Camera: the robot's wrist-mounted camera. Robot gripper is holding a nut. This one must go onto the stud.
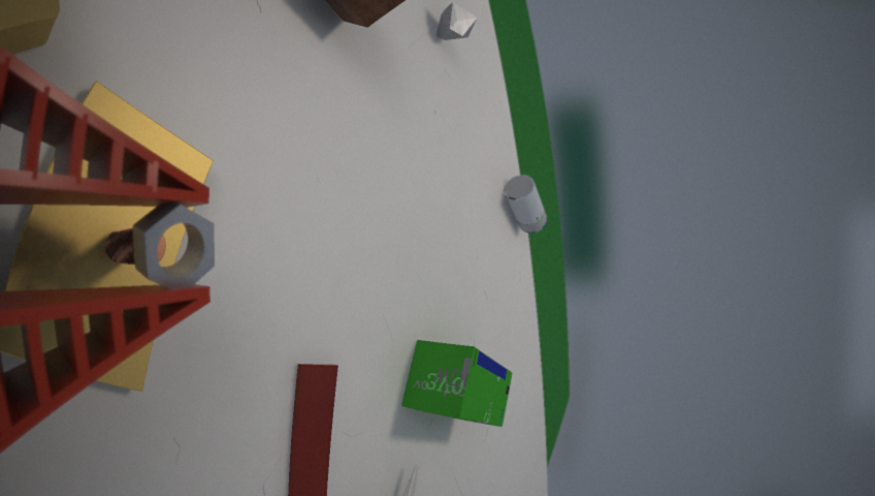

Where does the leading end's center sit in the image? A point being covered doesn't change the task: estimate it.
(166, 241)
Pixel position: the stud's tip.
(149, 245)
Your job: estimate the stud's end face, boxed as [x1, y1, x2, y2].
[132, 225, 166, 265]
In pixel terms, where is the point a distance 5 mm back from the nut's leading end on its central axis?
(177, 248)
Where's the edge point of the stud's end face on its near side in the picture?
(132, 246)
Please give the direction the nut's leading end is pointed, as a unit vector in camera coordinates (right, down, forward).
[-0.86, -0.22, 0.46]
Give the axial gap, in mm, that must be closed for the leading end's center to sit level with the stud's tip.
10.4 mm
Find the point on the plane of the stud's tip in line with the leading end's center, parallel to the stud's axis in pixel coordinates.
(146, 242)
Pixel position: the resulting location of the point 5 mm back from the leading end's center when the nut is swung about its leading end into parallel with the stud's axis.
(177, 241)
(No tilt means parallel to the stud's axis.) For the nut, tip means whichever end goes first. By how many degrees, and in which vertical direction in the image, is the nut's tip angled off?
13° up
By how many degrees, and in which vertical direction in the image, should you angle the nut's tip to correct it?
13° down
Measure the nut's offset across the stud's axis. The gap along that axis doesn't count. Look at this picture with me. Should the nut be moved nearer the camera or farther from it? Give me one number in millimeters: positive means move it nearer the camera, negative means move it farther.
-0.7 mm
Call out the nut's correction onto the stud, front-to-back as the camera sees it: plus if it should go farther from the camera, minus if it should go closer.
+0.7 mm
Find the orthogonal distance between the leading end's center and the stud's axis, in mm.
0.9 mm
